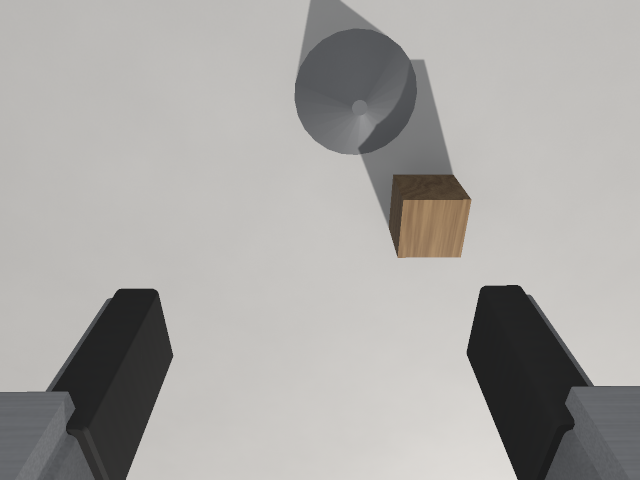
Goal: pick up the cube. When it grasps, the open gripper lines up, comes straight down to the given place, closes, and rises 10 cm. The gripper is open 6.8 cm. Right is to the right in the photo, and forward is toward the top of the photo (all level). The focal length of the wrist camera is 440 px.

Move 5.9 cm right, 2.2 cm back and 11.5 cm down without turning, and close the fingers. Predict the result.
It's held firmly, and lifts cleanly.
